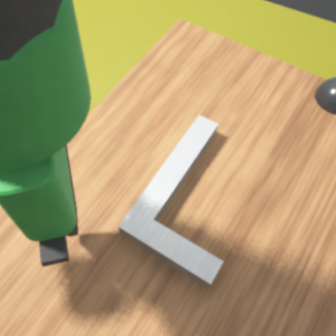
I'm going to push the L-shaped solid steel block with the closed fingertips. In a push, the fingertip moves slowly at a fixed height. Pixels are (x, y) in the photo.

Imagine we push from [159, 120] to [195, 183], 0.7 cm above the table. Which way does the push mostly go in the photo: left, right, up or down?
down

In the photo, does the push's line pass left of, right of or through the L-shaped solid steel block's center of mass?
Right of it

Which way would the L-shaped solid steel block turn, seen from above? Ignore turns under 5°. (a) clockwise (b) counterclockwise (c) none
a
